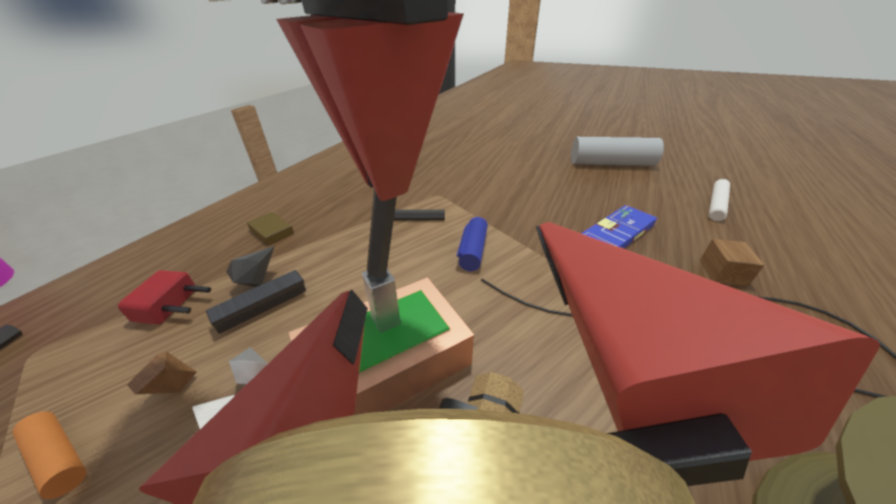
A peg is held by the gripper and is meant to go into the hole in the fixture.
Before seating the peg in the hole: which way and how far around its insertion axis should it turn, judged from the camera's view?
counterclockwise 12°

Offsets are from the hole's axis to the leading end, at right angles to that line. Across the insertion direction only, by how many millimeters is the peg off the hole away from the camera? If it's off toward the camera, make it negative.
-1.7 mm

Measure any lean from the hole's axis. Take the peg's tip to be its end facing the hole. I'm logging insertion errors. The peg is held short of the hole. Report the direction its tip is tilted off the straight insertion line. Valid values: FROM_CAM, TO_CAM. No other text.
TO_CAM

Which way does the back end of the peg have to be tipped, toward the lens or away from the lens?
Toward the lens

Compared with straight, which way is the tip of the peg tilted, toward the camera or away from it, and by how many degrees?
Toward the camera, 2°

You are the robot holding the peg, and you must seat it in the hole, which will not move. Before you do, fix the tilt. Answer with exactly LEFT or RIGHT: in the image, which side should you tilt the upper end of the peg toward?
LEFT
